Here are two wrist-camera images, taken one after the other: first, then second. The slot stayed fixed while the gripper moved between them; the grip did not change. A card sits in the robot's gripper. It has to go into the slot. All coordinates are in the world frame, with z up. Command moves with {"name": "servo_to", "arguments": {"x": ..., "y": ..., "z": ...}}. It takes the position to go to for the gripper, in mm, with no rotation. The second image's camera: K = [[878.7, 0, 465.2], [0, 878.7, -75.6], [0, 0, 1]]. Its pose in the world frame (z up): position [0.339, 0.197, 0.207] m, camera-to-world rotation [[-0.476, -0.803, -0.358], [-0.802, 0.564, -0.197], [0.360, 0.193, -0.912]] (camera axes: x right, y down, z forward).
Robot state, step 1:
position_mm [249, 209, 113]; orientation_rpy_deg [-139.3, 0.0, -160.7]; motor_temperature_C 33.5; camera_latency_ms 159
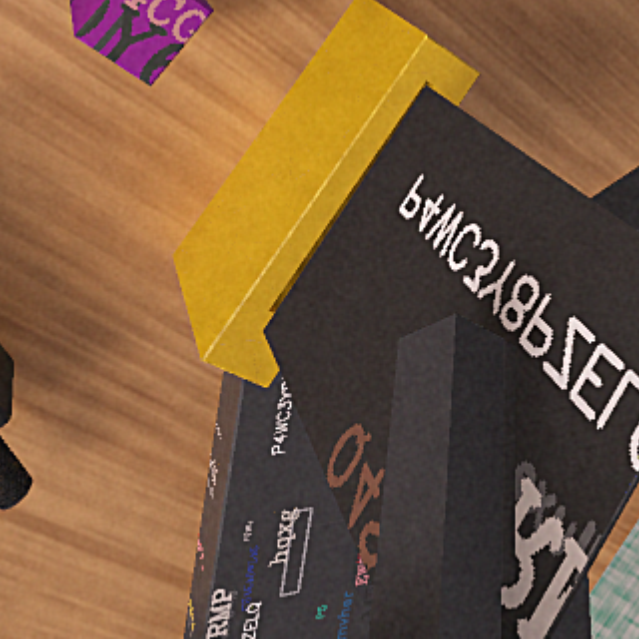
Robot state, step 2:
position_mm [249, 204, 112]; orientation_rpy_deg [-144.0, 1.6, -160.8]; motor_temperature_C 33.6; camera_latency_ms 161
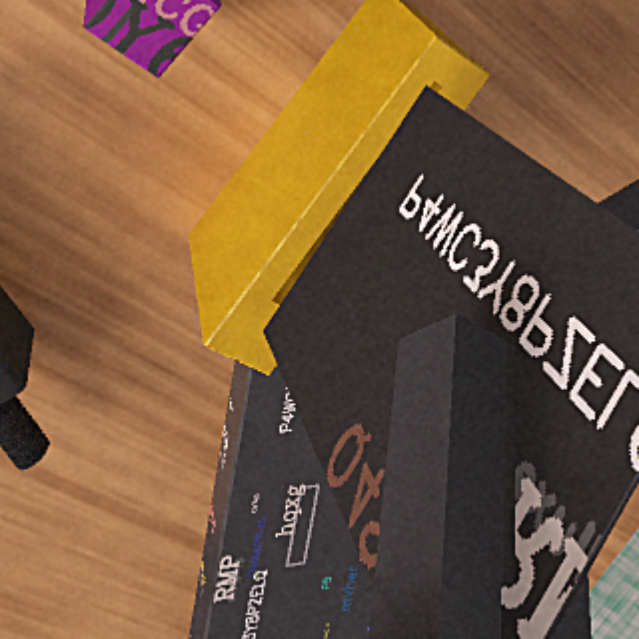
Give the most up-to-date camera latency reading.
161 ms
